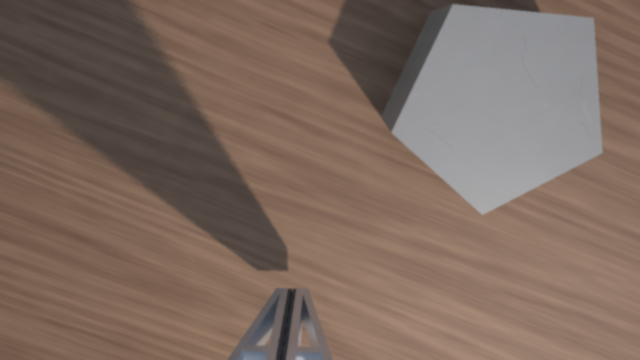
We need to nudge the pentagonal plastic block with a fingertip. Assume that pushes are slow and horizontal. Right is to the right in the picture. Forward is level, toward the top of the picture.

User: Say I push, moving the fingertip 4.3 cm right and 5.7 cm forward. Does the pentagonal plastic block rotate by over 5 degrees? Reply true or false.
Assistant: true
